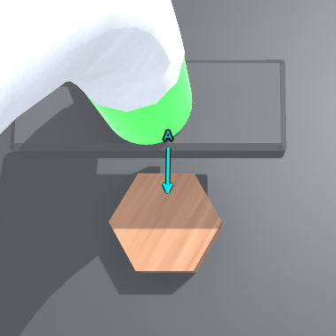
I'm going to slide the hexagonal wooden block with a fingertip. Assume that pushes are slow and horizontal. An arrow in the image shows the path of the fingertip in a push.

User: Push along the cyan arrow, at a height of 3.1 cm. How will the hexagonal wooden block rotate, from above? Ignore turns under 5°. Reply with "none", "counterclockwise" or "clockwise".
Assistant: none

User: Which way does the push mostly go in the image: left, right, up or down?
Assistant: down
